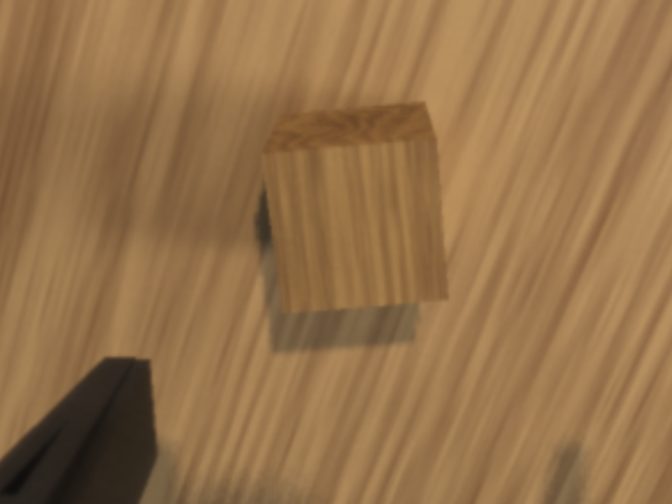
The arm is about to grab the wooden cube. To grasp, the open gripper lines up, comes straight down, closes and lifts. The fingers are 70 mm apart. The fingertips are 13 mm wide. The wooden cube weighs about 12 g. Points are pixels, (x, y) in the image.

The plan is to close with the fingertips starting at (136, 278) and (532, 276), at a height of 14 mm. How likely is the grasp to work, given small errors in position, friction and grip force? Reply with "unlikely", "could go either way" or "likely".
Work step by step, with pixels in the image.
Way in: clear.
The fingers overlap it by 13 mm from their tips.
Width at the pads: 26 mm
Once gripped, the pads press on it head-on.
Weight: about 12 g
Center of mass: (358, 201), 12 mm horizontally from the middle of where it's gripped
The pads can hold that.
Answer: likely
